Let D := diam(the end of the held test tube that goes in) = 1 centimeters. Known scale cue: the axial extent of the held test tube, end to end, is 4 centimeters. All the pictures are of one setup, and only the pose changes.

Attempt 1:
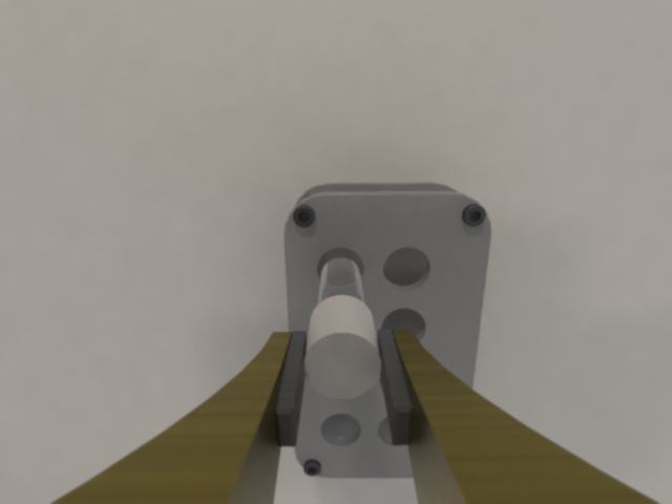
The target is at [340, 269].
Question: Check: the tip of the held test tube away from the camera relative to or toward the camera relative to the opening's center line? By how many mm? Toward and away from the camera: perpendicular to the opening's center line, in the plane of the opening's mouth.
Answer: 0.0 mm
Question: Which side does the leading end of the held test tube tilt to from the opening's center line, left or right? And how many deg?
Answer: 0°
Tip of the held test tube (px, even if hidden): [340, 274]
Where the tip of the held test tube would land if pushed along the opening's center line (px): [340, 269]

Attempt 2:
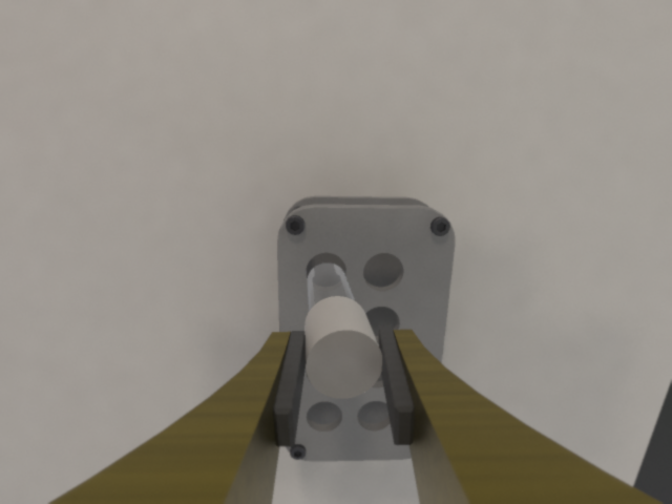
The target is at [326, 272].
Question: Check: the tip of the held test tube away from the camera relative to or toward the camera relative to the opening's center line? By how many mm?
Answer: 4.0 mm toward
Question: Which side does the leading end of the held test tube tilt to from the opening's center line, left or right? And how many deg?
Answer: 3° left
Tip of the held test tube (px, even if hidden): [326, 280]
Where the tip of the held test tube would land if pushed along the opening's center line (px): [325, 259]

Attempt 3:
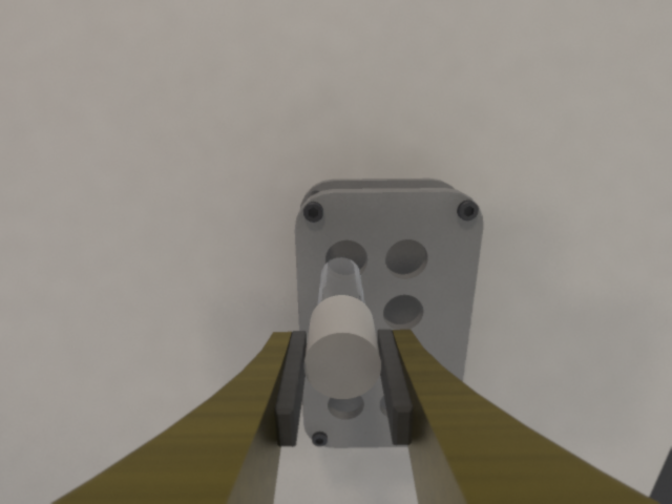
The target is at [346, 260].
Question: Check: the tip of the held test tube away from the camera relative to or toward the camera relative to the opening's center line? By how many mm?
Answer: 1.4 mm toward
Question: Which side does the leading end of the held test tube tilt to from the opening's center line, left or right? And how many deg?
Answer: 1° right
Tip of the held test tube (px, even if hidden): [340, 274]
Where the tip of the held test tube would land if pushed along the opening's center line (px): [339, 256]

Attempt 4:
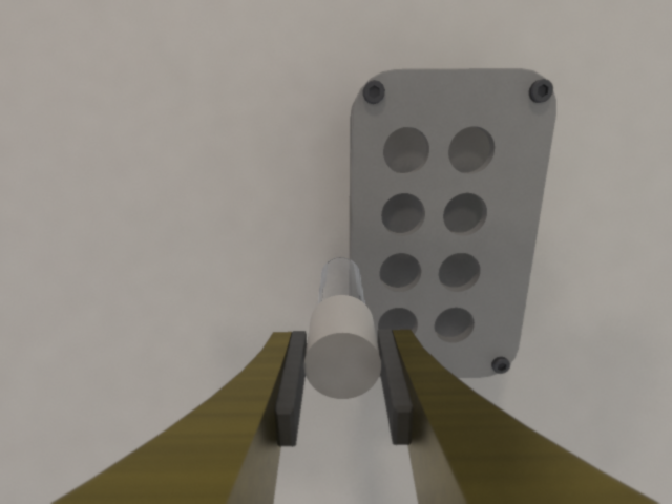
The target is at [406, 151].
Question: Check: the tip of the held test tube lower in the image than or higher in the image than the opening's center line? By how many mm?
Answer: 29.8 mm lower
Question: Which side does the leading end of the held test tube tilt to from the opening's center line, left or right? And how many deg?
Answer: 0°
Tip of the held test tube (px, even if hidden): [340, 274]
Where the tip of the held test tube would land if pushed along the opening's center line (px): [340, 256]

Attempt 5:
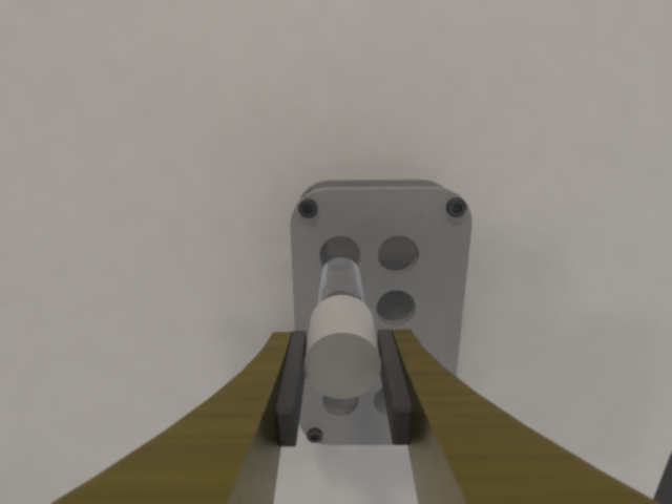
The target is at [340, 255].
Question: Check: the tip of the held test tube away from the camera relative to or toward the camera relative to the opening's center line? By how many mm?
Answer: 0.7 mm toward
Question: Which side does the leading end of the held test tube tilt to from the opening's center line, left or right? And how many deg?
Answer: 0°
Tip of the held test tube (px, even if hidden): [340, 274]
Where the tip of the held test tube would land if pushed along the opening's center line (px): [340, 253]

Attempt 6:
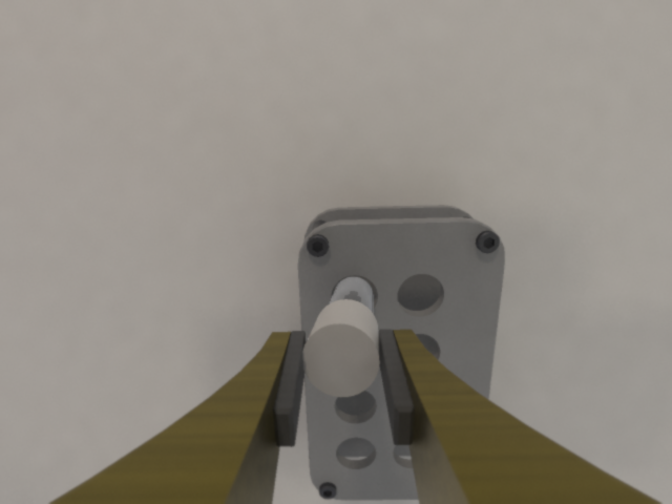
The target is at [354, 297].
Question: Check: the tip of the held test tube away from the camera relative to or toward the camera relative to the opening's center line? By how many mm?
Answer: 1.6 mm toward
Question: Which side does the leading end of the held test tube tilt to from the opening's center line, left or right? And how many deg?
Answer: 4° right
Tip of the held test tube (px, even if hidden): [353, 294]
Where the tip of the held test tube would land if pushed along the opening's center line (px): [353, 291]

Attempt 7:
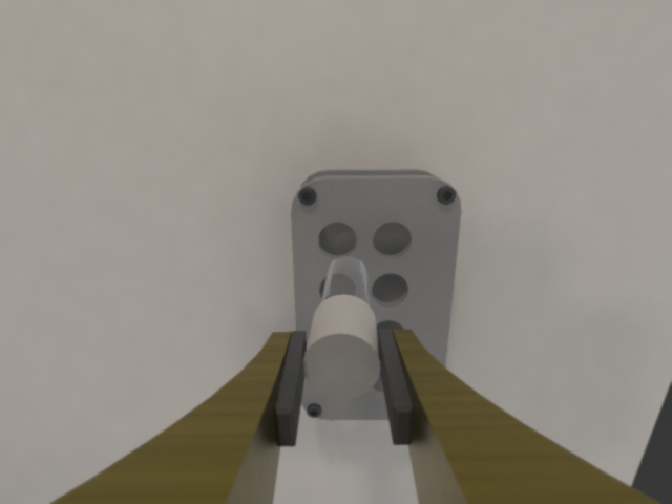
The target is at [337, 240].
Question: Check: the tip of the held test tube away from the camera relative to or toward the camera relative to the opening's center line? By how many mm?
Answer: 0.5 mm away
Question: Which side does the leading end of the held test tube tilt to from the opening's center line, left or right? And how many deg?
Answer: 3° right
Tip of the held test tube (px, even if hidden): [347, 272]
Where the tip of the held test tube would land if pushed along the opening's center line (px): [345, 242]

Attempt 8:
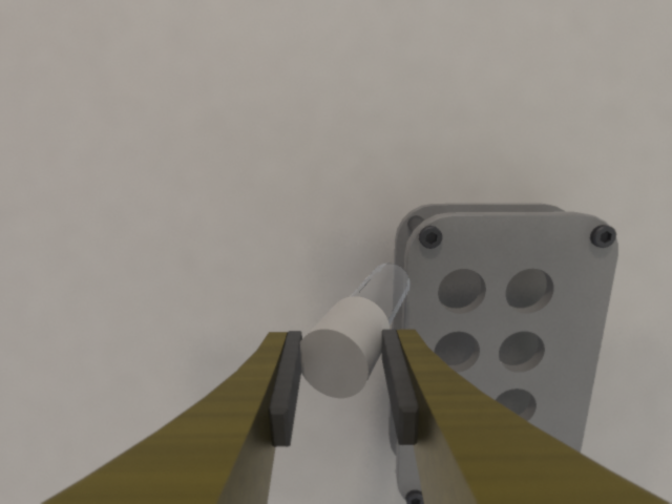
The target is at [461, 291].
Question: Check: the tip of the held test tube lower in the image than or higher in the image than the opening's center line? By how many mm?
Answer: 3.7 mm higher
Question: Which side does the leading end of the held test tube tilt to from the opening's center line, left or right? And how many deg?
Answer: 21° right
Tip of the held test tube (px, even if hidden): [390, 281]
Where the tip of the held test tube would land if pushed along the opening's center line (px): [389, 277]
